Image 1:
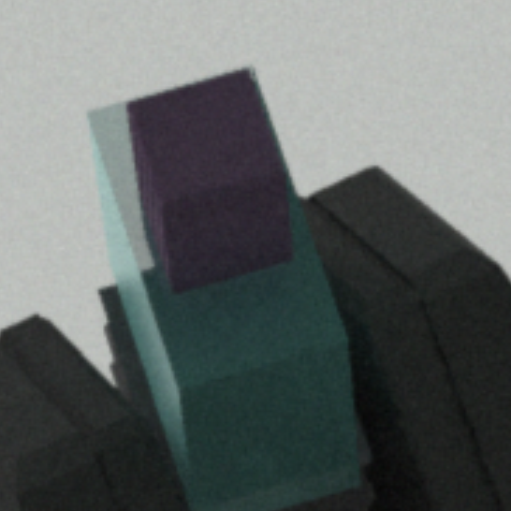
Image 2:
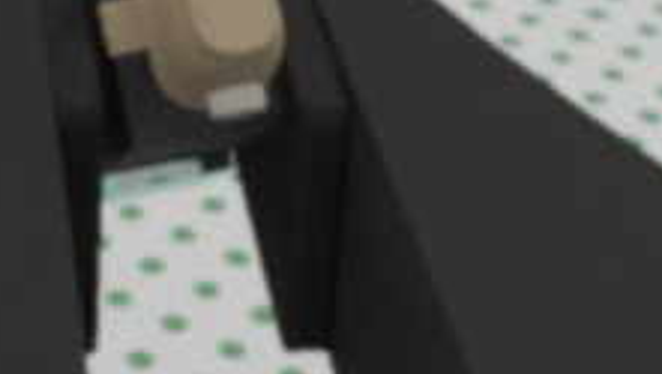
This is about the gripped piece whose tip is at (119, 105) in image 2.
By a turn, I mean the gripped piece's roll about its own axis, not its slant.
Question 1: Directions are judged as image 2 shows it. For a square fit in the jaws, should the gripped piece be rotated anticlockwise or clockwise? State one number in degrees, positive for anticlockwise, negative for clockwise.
-10
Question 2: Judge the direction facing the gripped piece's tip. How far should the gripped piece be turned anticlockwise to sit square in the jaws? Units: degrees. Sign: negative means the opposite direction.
10
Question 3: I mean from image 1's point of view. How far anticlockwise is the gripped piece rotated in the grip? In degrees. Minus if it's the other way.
-10
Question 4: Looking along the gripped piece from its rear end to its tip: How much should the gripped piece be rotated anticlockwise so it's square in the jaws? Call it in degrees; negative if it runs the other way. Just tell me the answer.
-10
